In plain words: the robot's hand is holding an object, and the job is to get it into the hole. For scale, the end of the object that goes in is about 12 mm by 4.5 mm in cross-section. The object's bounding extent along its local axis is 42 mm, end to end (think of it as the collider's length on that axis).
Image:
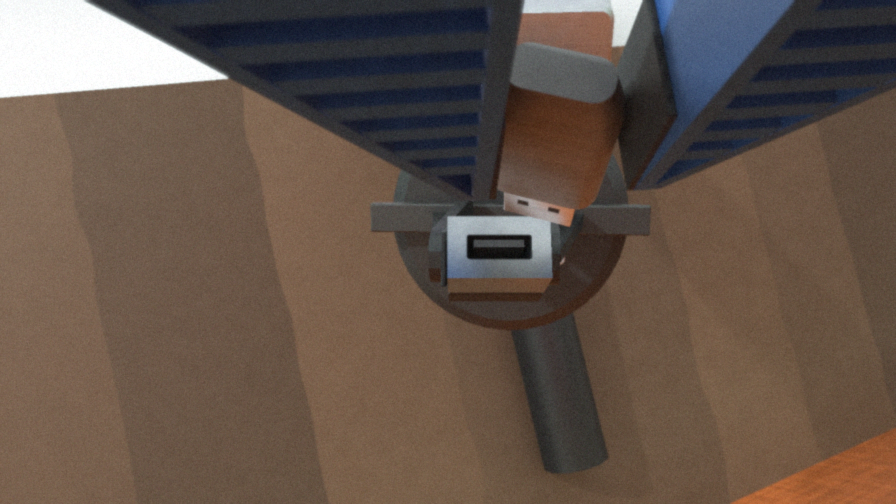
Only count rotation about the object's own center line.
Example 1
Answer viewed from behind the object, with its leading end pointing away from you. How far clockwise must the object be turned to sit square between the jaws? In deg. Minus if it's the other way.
-21

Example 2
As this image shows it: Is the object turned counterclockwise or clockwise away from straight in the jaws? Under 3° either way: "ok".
Clockwise

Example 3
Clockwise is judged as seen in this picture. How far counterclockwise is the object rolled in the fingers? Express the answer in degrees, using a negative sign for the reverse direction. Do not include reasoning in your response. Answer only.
-21

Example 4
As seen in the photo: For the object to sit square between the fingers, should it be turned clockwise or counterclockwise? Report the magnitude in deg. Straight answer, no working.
Counterclockwise, 21°
